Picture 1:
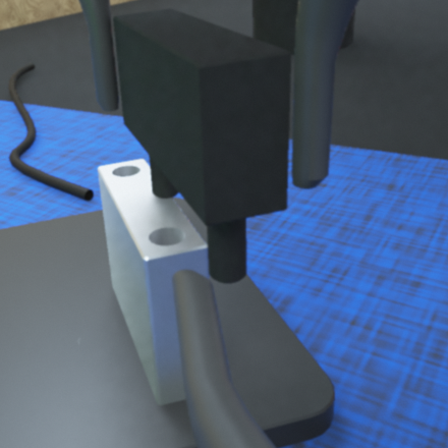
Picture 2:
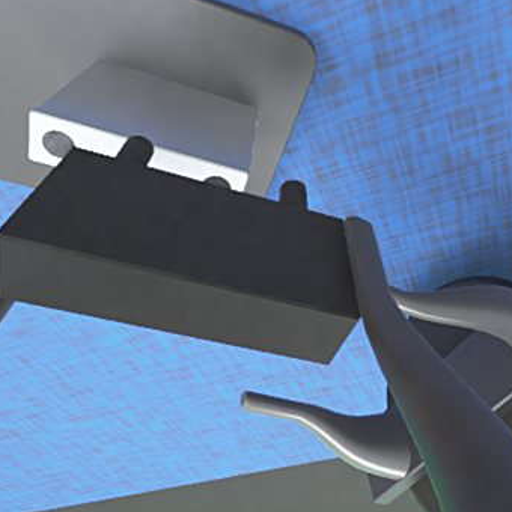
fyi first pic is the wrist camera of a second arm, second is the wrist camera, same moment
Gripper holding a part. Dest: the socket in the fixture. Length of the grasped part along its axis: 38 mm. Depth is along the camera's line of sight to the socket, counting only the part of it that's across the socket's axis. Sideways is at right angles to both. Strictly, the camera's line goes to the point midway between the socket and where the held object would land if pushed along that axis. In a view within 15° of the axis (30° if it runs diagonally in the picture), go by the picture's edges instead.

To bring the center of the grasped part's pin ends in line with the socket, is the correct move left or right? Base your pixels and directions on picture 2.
Left
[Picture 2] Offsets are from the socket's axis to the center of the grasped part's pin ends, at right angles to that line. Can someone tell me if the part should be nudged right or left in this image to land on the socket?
It should be nudged left.
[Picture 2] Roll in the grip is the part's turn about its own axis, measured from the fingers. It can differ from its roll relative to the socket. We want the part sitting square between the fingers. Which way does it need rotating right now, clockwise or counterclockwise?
It needs rotating counterclockwise, by 18.8°.
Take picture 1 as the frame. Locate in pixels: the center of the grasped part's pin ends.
(192, 228)
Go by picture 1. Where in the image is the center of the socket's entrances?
(144, 199)
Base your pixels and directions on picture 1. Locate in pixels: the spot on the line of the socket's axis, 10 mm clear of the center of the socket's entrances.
(140, 157)
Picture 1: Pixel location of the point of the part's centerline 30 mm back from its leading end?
(184, 78)
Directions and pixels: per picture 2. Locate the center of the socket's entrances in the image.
(140, 167)
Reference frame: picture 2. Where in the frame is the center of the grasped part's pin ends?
(219, 168)
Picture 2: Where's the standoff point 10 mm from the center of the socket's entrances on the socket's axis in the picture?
(125, 193)
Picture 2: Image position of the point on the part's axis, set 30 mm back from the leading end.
(193, 267)
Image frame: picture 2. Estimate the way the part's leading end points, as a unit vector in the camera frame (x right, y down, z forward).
[0.00, -0.53, 0.85]
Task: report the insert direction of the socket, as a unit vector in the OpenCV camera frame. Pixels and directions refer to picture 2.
[0.00, -0.53, 0.85]
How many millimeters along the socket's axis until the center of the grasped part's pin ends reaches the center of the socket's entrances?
0.2 mm
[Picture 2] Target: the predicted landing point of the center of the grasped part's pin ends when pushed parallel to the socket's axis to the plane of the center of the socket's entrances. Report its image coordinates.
(219, 168)
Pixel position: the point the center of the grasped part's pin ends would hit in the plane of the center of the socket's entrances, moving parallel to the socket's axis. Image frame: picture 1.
(192, 229)
